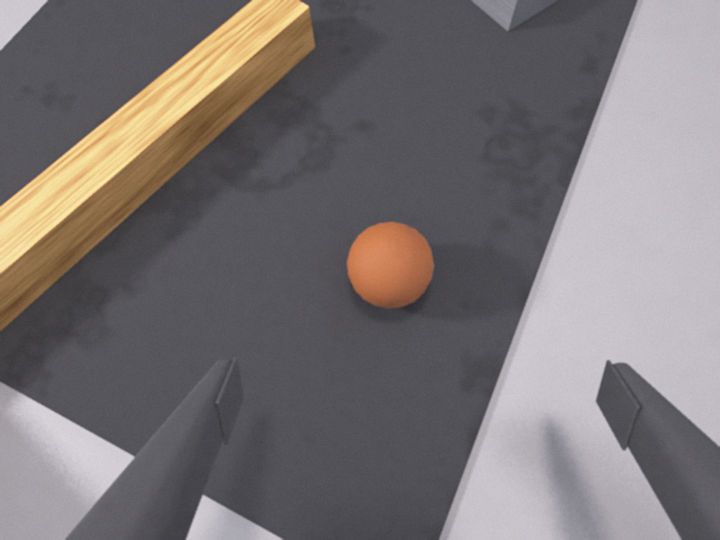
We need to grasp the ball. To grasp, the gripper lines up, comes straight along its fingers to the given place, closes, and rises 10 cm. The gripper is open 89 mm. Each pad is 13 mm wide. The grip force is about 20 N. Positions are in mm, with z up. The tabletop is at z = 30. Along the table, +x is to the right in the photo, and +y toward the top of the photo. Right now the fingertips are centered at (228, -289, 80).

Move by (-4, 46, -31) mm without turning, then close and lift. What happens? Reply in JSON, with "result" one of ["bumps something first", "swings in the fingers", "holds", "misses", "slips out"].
{"result": "holds"}

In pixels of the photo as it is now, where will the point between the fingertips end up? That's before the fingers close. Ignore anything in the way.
(394, 258)
